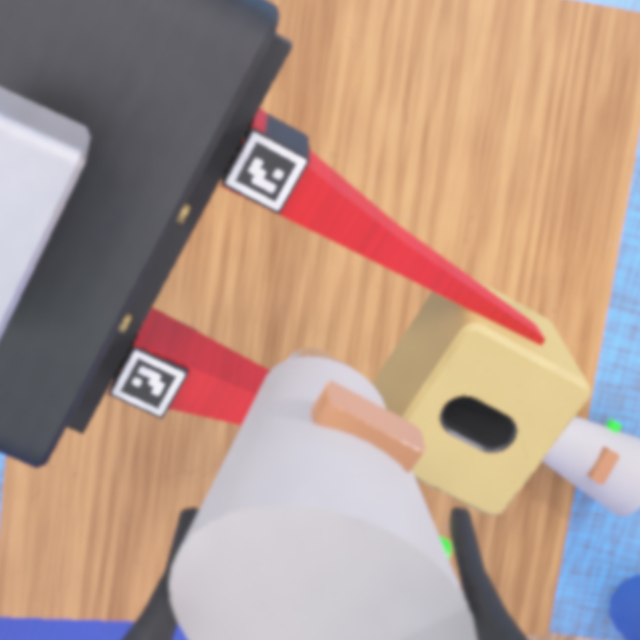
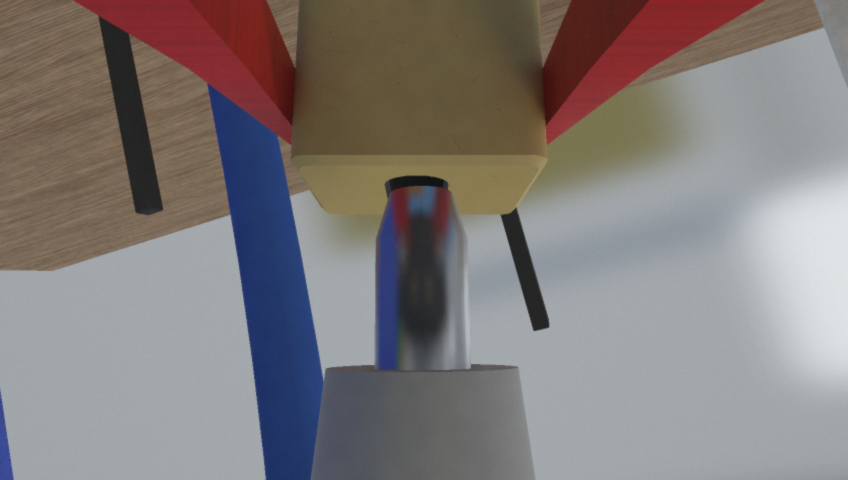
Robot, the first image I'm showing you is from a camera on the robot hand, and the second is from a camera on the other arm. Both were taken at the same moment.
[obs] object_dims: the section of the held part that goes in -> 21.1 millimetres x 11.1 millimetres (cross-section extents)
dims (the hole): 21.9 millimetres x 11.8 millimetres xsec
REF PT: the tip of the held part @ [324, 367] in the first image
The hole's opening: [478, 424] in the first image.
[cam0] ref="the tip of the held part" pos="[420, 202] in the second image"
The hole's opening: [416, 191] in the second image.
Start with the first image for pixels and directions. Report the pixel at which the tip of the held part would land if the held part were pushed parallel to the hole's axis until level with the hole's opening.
[325, 342]
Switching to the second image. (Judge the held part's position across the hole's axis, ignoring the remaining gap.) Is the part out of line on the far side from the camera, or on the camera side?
On the camera side, 50.5 mm.
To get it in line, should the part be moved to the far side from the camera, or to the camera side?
To the far side from the camera, 50.5 mm.
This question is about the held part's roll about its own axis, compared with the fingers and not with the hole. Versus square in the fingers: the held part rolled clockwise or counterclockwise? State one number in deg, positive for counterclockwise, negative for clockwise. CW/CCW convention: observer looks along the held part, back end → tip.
-30.8
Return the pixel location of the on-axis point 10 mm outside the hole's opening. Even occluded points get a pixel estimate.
[416, 235]
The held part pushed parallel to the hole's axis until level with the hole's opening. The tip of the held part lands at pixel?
[420, 89]
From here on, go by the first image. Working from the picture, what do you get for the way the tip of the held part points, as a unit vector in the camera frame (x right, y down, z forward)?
[0.00, -0.33, 0.94]
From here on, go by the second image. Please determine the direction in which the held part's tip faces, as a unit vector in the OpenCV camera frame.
[-0.01, -0.98, 0.21]
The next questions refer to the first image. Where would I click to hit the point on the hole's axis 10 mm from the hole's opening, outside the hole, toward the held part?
[484, 442]
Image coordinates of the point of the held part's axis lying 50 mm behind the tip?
[324, 473]
